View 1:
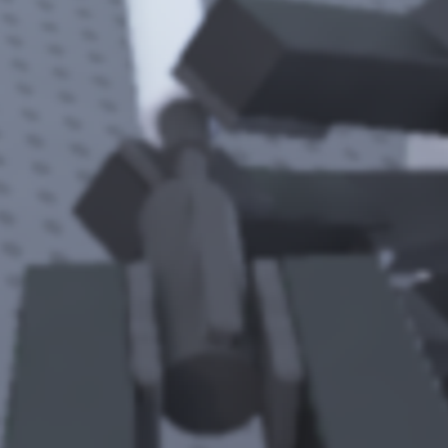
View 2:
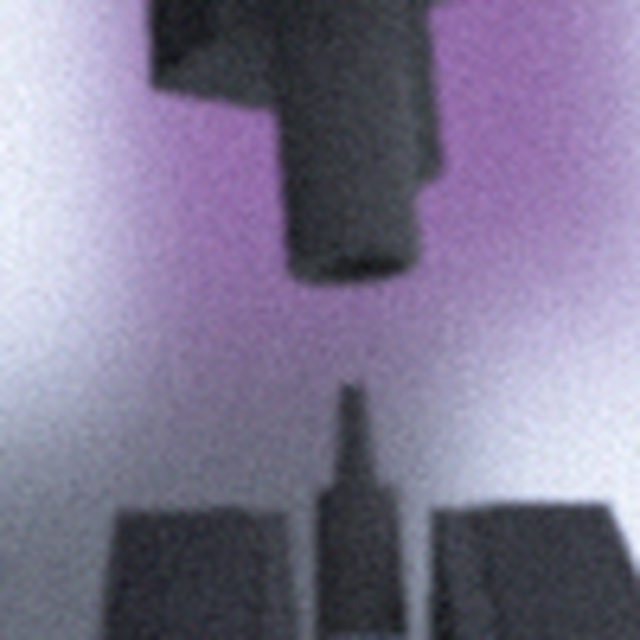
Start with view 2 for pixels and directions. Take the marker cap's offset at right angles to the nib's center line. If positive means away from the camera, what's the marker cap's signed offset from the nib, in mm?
+2 mm

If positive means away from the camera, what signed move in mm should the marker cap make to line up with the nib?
-2 mm

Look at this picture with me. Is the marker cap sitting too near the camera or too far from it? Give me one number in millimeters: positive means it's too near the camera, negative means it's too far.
-2 mm

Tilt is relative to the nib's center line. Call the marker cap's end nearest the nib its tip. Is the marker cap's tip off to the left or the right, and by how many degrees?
The right, 2°

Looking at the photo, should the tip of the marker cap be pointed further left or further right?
It should be pointed further left.

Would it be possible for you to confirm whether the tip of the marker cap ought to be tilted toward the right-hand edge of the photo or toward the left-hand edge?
It ought to be tilted toward the left-hand edge.
